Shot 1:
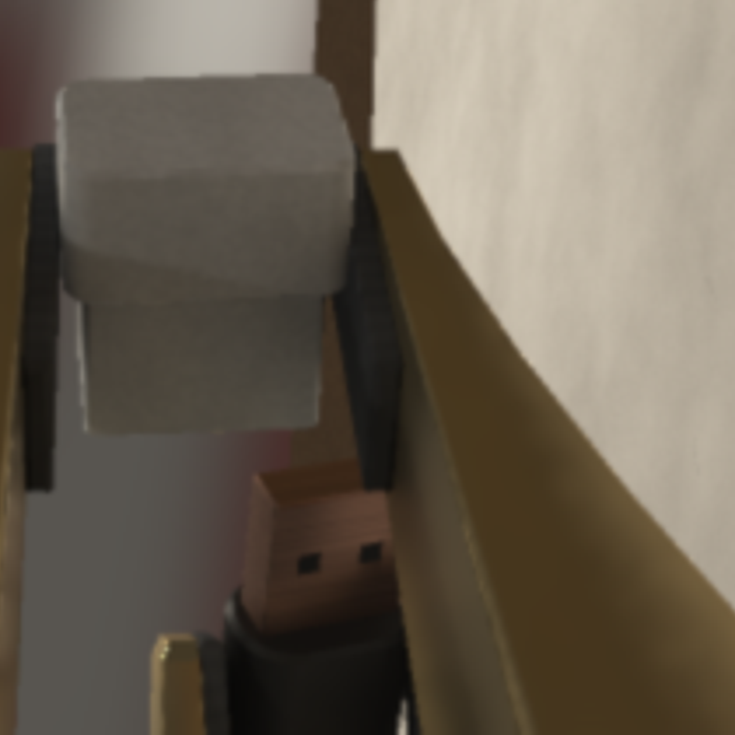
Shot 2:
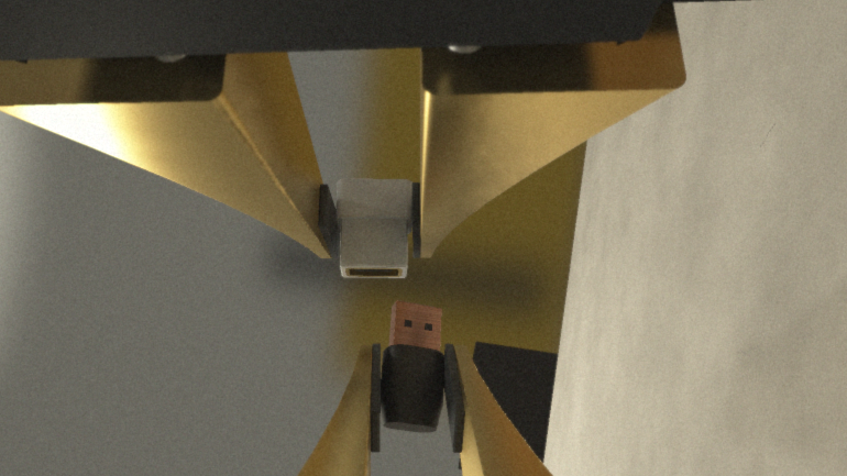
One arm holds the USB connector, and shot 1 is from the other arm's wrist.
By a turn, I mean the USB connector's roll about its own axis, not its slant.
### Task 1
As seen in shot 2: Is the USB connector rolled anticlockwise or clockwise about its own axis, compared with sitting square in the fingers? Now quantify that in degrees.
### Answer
Clockwise, 16°
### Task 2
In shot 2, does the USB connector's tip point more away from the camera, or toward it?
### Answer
Away
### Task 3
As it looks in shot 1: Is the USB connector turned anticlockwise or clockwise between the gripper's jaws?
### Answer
Anticlockwise
